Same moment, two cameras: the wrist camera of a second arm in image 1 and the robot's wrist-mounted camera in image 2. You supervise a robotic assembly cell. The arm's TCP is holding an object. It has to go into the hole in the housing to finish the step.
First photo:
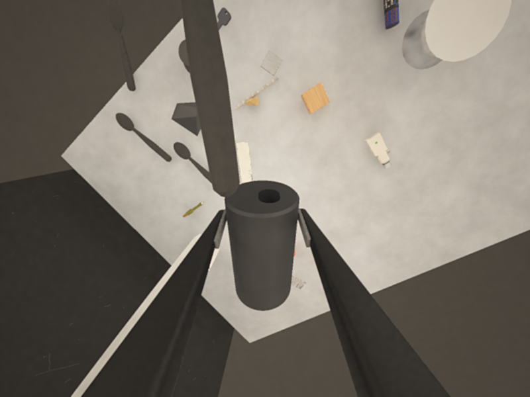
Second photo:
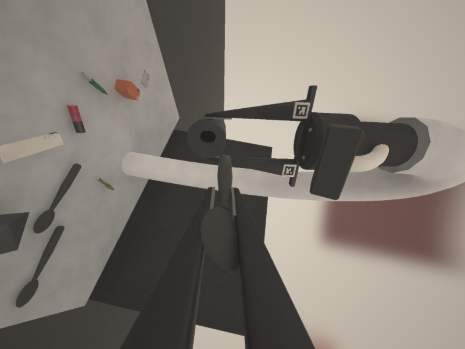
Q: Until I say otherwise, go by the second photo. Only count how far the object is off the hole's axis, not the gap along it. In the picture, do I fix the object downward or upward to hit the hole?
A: Fix it upward in the picture.

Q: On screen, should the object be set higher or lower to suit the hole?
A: higher

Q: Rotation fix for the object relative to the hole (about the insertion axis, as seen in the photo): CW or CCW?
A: CCW

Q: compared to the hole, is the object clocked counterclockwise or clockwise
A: clockwise

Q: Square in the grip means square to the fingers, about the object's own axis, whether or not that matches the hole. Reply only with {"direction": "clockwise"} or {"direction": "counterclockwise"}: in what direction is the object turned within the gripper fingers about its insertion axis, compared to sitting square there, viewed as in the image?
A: {"direction": "clockwise"}

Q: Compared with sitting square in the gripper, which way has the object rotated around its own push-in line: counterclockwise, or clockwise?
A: It has rotated clockwise, by 30 degrees.

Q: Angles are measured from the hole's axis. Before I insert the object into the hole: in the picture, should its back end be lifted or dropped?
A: Lifted
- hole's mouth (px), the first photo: (269, 195)
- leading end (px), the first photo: (228, 192)
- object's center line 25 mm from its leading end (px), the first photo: (219, 139)
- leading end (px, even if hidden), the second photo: (225, 157)
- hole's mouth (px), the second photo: (207, 136)
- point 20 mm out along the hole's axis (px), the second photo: (206, 140)
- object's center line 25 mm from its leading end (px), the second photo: (225, 166)
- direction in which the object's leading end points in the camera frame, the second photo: [-0.04, -0.45, 0.89]
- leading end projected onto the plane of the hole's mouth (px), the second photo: (225, 154)
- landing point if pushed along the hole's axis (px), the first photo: (230, 215)

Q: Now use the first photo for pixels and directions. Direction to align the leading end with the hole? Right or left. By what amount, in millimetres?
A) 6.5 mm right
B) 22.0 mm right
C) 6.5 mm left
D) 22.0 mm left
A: B

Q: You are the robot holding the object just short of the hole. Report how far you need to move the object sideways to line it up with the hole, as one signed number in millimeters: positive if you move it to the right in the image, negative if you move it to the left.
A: +22.0 mm
